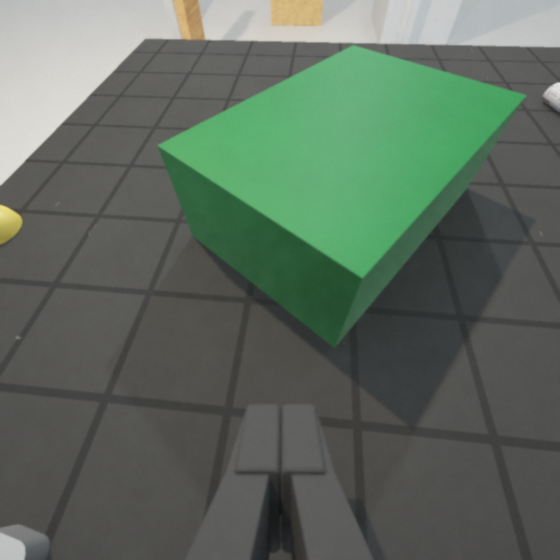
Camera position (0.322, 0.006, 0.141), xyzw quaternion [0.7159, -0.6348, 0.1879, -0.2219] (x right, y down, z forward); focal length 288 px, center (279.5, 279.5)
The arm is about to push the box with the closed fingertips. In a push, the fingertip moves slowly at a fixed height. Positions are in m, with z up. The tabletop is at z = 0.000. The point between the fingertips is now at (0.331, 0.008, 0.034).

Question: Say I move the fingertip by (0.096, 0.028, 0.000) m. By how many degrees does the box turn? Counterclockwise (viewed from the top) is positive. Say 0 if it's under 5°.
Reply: -14

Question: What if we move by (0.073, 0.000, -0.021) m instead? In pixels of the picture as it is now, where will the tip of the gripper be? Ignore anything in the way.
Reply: (298, 285)

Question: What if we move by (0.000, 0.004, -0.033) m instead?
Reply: (271, 444)
